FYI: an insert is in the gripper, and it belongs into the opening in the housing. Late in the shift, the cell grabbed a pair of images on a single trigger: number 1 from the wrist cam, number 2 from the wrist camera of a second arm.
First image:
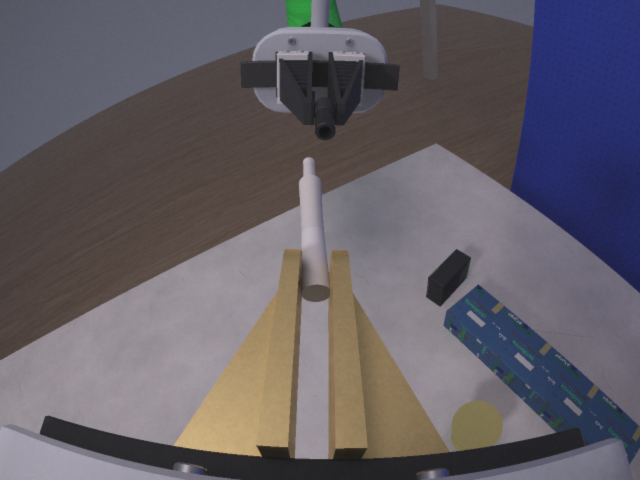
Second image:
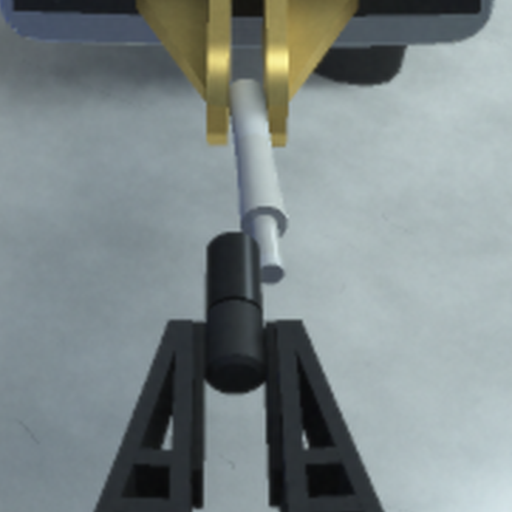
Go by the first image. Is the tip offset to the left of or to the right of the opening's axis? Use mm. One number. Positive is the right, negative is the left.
-6
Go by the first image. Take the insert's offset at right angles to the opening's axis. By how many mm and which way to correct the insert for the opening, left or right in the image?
6 mm right
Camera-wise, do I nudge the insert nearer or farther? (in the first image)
nearer
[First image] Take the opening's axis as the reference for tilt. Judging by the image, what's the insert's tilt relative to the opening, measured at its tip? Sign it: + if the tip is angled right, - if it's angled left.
-2°
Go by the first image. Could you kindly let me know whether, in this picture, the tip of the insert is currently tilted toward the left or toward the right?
The tip is tilted toward the left.
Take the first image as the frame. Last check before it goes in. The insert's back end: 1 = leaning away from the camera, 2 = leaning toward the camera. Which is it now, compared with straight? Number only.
1
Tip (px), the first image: (308, 161)
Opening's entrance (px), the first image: (325, 132)
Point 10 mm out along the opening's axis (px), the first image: (326, 146)
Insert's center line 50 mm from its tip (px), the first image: (315, 282)
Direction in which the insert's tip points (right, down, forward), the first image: [-0.05, -0.72, 0.69]
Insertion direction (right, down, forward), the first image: [-0.01, -0.70, 0.72]
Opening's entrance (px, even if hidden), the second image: (233, 249)
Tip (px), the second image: (270, 274)
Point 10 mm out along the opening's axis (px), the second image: (232, 205)
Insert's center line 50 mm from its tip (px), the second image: (247, 103)
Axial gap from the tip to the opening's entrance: 5 mm
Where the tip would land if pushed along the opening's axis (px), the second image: (272, 297)
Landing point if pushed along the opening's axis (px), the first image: (309, 154)
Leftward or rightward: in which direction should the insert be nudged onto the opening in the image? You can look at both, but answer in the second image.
Leftward
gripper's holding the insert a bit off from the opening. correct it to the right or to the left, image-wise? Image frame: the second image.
to the left
